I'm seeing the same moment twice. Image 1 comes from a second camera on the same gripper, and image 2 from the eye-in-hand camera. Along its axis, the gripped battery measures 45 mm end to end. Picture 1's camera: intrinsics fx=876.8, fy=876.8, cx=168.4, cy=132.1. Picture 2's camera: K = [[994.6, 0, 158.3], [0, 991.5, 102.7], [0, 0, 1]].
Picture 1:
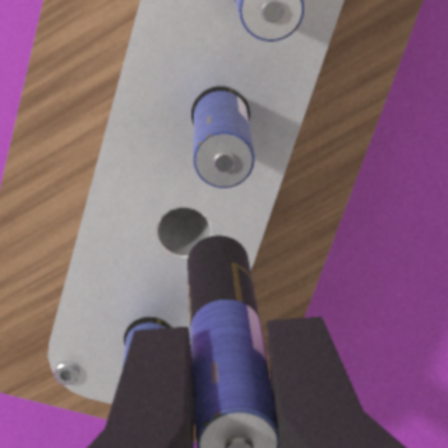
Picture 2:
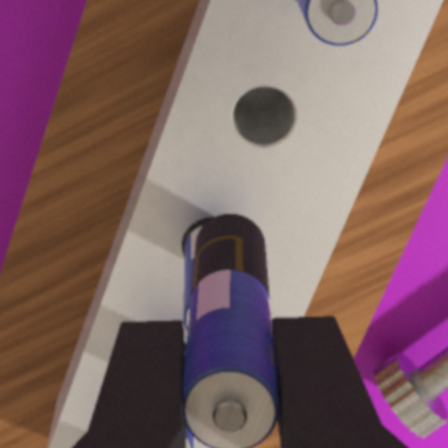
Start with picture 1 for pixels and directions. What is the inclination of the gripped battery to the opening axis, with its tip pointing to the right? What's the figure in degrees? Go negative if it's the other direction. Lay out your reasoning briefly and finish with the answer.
Tip at [217, 261]
30 mm back along its center line: [230, 372]
If it were straight, that would be at [222, 362]
The difference has a component of 8.6 px to the right
At about 7.27 px/mm, that's 8.6 / 7.27 = 1.2 mm
Its rear end leans asin(1.2 / 30) = 2° that way, so its tip points to the left
Final answer: -2

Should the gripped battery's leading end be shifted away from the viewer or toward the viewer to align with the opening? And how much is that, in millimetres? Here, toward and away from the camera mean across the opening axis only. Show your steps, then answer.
Picture 1: tip at [217, 261], opening at [183, 232]
Picture 2: tip at [230, 245], opening at [264, 116]
Let g be the gap along the axis, d the offset away from picture 1's camera, and s the offset to the right in picture 1
s ≈ 6.3 mm
In picture 1 it looks 4.6 mm out along the axis: 0.43 g + 0.9 d - 0.04 s = 4.6
In picture 2 it looks 17.9 mm out along the axis: 0.34 g - 0.91 d - 0.24 s = 17.9
Solving: g = 31.4 mm, d = -9.6 mm
Final answer: Away, 9.6 mm

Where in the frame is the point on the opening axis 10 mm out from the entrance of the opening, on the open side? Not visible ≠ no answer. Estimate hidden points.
[183, 254]

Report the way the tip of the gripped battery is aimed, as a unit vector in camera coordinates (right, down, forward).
[-0.01, -0.38, 0.93]

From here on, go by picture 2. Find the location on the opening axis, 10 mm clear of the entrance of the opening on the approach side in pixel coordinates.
[268, 137]

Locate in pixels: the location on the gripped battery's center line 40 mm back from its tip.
[229, 391]

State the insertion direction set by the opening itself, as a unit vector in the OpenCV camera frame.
[0.03, -0.32, 0.95]

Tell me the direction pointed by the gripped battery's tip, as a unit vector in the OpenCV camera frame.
[0.07, -0.27, 0.96]

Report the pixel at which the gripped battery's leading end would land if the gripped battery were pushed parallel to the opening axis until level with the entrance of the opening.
[224, 164]

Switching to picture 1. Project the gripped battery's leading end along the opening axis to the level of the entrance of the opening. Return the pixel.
[214, 190]
